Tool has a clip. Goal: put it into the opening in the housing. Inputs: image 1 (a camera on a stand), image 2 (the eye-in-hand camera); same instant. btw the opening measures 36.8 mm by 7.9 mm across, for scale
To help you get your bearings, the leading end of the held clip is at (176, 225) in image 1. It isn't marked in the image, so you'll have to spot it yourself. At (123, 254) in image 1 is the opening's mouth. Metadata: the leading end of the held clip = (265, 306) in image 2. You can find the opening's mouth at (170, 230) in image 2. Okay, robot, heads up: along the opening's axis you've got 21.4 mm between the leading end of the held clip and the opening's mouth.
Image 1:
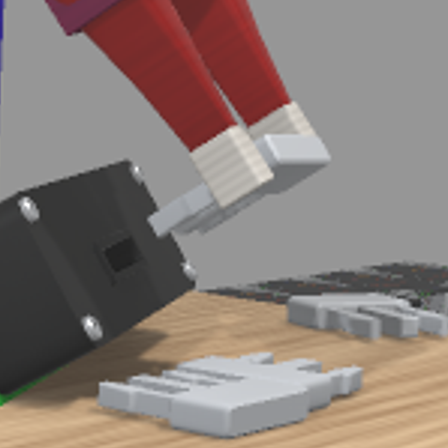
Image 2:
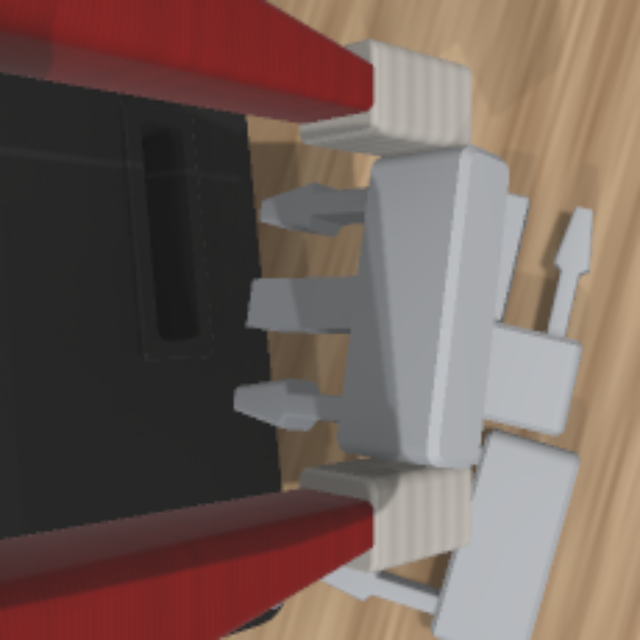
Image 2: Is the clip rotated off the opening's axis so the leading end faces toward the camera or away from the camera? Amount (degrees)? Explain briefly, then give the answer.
Leading end at (265, 306)
30 mm back along its center line: (404, 306)
If it were straight, that would be at (413, 271)
The difference has a component of 15.9 px toward the camera
At about 5.08 px/mm, that's 15.9 / 5.08 = 3.1 mm
Its tail end leans asin(3.1 / 30) = 6° that way, so its leading end points away from the camera
So: 6° away

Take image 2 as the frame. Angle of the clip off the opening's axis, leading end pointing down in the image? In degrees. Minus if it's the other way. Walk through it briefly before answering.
Leading end at (265, 306)
30 mm back along its center line: (404, 306)
If it were straight, that would be at (413, 271)
The difference has a component of 29.2 px down in the image
At about 7.63 px/mm, that's 29.2 / 7.63 = 3.8 mm
Its tail end leans asin(3.8 / 30) = 7° that way, so its leading end points up in the image
So: -7

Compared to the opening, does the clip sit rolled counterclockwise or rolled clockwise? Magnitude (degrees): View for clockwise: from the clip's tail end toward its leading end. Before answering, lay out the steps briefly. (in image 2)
Across its leading end, its midline runs from (250, 411) to (279, 203)
Matched to the opening, that would run from (265, 411) to (265, 200)
So it's rolled about 9° clockwise
So: 9° clockwise

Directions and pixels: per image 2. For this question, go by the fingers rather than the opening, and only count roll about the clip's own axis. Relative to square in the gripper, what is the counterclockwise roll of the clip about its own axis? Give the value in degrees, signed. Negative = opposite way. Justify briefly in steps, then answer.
Across its leading end, its midline runs from (250, 411) to (279, 203)
Square in the fingers, that would run from (265, 411) to (265, 200)
So it's rolled about 9° clockwise
So: -9
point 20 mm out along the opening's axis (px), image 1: (183, 222)
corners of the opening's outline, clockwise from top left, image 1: (101, 248), (131, 235), (143, 258), (114, 273)
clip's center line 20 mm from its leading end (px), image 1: (234, 189)
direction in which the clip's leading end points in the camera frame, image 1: [-0.75, 0.50, 0.42]
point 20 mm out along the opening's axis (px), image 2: (248, 204)
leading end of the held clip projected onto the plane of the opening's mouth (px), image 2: (179, 325)
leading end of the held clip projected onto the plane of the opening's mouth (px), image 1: (110, 260)

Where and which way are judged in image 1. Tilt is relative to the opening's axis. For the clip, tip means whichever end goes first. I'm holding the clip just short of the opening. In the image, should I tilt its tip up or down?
Up
